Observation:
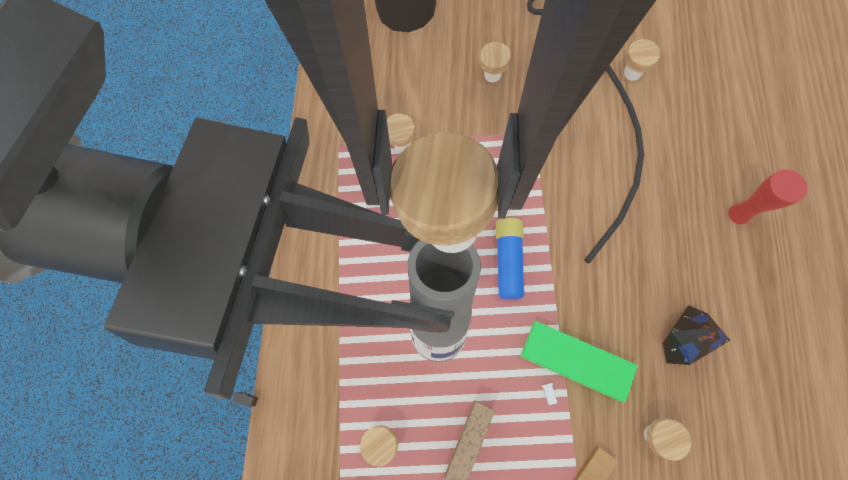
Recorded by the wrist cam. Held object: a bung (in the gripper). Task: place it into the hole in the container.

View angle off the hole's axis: 22°
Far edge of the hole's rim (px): (446, 238)
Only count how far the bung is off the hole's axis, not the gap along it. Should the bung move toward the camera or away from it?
toward
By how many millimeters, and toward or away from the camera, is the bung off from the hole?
2.2 mm away from the camera.
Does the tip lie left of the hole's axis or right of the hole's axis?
Right
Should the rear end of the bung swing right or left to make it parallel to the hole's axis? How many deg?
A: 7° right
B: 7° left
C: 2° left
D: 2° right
A
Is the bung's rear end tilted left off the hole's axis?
Yes
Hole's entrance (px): (444, 264)
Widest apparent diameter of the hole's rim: 58 px
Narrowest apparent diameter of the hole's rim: 53 px
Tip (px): (452, 228)
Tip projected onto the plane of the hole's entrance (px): (449, 260)
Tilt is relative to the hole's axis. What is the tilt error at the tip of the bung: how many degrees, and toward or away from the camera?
4° away from the camera
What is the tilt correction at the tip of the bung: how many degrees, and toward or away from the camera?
4° toward the camera
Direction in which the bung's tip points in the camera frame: [0.13, 0.37, 0.92]
